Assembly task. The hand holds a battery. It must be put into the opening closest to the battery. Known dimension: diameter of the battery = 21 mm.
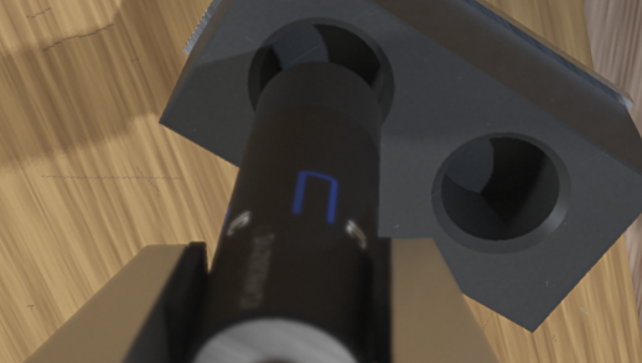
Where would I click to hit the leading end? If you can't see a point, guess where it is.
[318, 118]
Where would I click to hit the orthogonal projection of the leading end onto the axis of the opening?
[317, 115]
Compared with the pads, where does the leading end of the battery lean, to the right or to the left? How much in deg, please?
Right, 1°
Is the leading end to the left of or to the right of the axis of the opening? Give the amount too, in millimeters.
Right, 0.3 mm
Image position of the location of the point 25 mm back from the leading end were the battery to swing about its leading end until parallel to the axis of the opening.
[308, 190]
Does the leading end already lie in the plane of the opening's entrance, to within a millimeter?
No
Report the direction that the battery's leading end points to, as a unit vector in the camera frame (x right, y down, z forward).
[0.03, -0.48, 0.88]
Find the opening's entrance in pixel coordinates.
[321, 87]
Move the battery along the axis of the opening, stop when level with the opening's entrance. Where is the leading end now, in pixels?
[322, 90]
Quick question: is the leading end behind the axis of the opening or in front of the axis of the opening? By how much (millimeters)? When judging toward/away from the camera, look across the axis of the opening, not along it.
Behind, 0.6 mm
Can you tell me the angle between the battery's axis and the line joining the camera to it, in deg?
25°
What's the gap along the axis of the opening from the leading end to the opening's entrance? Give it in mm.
11.9 mm
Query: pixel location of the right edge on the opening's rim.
[383, 96]
